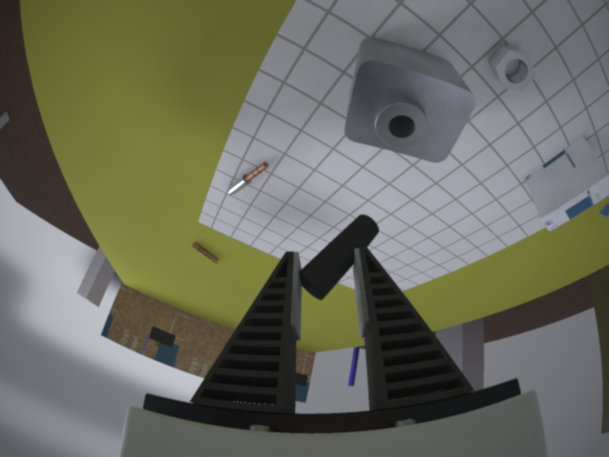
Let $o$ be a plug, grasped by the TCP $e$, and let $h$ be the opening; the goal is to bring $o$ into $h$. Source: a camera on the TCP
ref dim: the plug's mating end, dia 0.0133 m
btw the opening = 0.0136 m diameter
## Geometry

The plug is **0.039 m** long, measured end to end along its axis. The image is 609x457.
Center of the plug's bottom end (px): (368,224)

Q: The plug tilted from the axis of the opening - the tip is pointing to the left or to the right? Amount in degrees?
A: 31° right

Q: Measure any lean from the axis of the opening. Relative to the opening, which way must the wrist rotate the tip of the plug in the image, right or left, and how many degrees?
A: Left, 31 degrees
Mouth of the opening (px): (401,126)
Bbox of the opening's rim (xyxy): [388, 115, 415, 138]
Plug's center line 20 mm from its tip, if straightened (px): (364,265)

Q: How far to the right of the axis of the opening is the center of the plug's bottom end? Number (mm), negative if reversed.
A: -16.9

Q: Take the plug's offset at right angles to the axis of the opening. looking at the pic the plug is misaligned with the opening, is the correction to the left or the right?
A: to the right
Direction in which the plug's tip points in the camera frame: [0.68, -0.62, 0.40]
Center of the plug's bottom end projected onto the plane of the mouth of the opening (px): (371,160)
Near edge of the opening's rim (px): (401,115)
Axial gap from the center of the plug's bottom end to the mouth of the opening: 44.2 mm

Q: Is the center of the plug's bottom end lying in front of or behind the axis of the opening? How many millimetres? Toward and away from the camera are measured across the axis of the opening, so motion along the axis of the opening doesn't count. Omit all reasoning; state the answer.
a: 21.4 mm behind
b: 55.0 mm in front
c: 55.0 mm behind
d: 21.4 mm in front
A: a
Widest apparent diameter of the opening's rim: 27 px
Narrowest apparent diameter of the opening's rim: 23 px
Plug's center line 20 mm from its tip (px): (339,255)
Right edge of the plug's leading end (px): (379,230)
